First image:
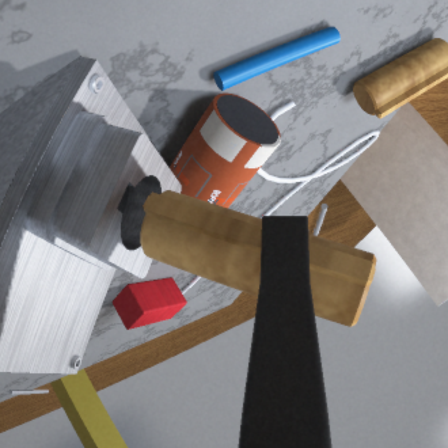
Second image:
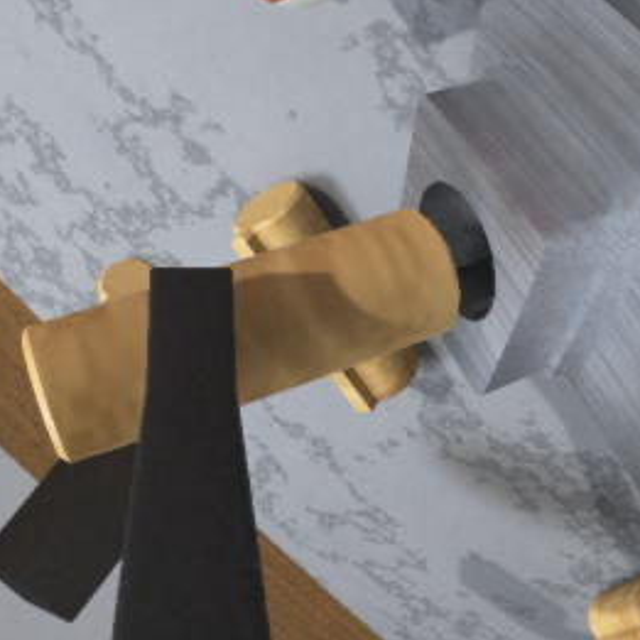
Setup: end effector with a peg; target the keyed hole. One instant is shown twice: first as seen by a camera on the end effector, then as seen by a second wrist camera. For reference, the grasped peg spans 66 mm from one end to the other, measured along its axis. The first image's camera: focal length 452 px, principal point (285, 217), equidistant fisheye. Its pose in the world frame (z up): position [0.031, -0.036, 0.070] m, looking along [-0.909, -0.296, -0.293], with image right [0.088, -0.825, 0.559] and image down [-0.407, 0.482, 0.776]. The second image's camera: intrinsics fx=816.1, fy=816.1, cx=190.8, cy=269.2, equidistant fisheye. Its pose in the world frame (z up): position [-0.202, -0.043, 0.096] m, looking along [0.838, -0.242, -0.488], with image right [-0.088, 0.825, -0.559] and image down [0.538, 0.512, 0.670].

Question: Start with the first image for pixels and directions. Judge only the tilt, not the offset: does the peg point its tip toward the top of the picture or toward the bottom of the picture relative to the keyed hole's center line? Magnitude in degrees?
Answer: 0°
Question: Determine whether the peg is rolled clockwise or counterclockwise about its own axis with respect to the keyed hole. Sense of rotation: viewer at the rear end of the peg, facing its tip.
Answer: Clockwise
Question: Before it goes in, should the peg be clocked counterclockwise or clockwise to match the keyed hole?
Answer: counterclockwise
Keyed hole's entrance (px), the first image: (142, 213)
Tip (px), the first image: (156, 222)
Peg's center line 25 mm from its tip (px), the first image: (231, 248)
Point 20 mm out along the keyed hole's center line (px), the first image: (199, 232)
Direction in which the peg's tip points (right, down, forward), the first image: [-0.94, -0.29, 0.16]
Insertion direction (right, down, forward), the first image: [-0.94, -0.29, 0.16]
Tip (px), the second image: (428, 268)
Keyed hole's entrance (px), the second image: (454, 252)
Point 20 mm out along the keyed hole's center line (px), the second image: (350, 287)
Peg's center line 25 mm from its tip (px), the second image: (291, 315)
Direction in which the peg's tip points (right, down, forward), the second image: [0.94, -0.30, 0.15]
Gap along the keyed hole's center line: 6.0 mm
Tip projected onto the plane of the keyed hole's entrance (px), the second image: (458, 258)
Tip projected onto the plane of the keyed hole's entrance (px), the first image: (140, 217)
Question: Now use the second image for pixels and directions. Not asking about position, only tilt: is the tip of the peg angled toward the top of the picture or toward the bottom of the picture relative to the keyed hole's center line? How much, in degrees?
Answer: 0°
